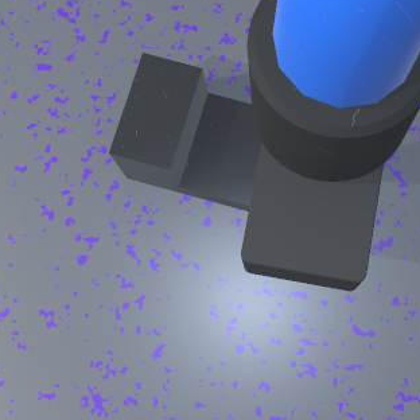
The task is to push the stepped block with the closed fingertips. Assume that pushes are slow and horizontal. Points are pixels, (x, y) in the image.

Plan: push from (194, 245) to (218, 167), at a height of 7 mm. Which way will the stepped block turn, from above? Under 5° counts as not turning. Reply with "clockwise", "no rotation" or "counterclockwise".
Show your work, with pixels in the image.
In the image, it goes mostly up.
The center of mass is at (185, 134). Projected to the push's height, it's at (187, 141).
The push's line passes right of the center of mass.
Pushing up, right of the center of mass, turns it counterclockwise.
Answer: counterclockwise
